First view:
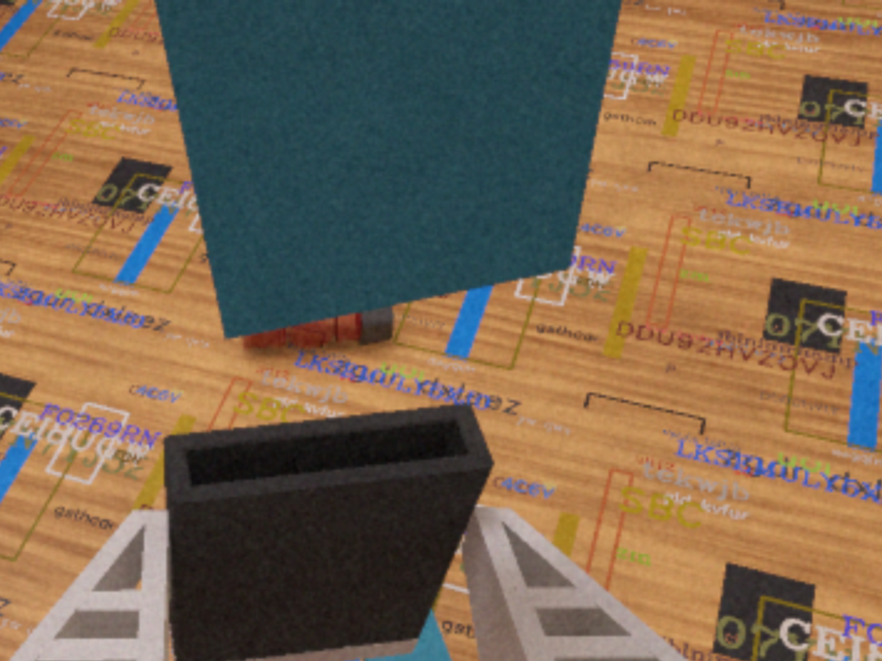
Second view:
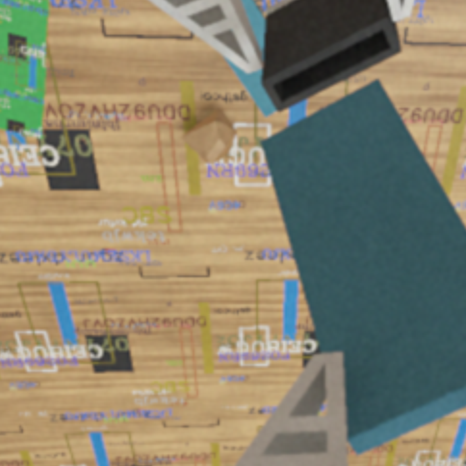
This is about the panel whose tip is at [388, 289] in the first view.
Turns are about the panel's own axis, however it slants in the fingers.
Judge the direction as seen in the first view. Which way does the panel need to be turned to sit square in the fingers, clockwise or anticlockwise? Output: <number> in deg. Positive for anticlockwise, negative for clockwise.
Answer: -21

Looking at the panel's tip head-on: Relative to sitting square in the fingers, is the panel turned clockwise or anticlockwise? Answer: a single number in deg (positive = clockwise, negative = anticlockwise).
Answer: 21
